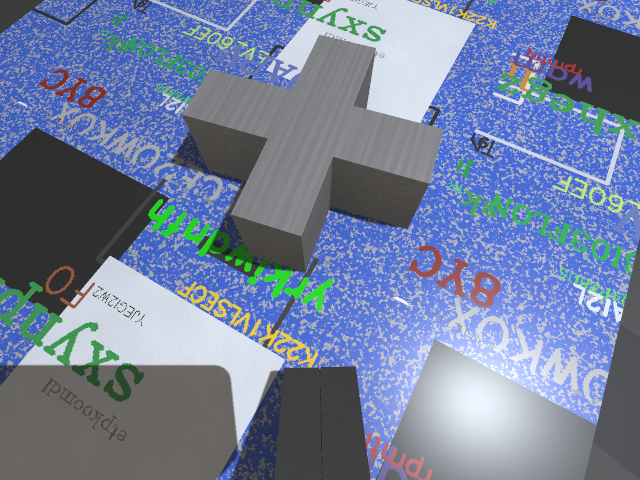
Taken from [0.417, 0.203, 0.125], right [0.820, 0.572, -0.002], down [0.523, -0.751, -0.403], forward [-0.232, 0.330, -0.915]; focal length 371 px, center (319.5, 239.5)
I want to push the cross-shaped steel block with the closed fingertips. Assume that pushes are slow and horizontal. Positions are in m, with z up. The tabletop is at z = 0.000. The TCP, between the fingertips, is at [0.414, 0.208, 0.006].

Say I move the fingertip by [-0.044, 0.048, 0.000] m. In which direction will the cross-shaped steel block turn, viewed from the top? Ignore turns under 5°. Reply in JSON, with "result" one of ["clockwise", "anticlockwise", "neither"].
{"result": "clockwise"}

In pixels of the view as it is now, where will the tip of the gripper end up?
[296, 194]

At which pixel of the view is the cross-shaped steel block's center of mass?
[312, 151]

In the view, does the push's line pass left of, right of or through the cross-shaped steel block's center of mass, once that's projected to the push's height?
Left of it

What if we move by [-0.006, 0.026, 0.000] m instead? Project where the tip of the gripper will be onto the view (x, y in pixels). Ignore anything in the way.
[351, 300]

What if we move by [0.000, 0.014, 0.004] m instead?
[346, 342]
